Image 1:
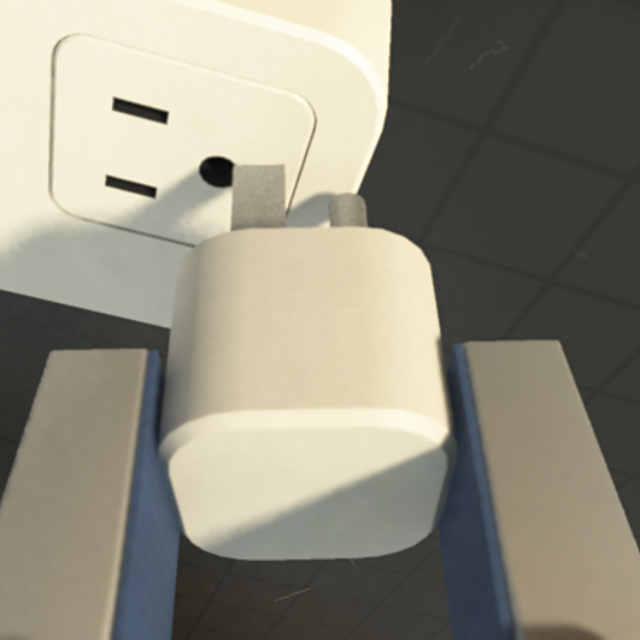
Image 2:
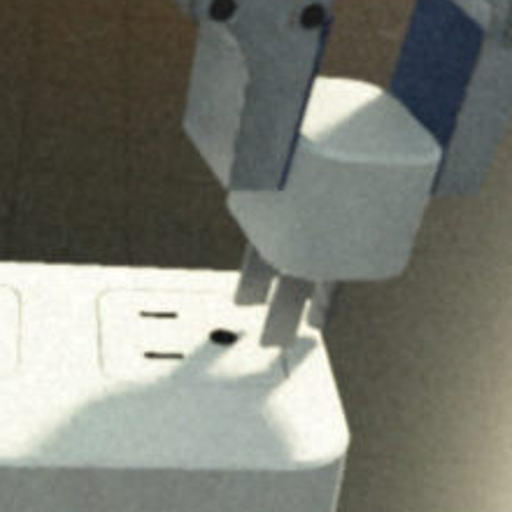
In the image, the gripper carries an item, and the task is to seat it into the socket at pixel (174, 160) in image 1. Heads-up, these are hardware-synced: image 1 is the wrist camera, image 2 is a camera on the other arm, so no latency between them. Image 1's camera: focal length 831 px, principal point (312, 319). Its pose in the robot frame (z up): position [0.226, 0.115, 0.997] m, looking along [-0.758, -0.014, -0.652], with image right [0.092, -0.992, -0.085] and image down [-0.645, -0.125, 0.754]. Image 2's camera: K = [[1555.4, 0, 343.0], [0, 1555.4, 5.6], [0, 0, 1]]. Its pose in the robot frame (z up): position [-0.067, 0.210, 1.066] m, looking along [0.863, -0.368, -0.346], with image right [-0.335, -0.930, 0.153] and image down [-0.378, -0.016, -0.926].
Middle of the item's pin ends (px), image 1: (301, 204)
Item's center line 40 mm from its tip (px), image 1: (308, 480)
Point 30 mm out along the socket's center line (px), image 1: (120, 338)
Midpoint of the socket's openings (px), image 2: (190, 335)
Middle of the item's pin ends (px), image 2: (287, 325)
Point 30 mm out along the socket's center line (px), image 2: (211, 184)
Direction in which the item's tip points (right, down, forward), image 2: [-0.26, 0.91, 0.32]
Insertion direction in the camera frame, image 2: [-0.15, 0.93, 0.35]
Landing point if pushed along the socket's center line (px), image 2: (285, 337)
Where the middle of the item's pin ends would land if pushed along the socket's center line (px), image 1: (303, 191)

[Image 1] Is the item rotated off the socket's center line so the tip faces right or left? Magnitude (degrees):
Left, 7°

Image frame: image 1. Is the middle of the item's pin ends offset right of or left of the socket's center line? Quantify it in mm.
Right, 17 mm

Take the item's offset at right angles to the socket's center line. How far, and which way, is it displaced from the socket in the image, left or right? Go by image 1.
17 mm right

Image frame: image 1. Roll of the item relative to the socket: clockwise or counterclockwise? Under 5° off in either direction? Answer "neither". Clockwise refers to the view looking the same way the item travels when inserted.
Counterclockwise

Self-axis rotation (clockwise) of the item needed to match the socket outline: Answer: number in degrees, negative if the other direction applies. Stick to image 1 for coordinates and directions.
15
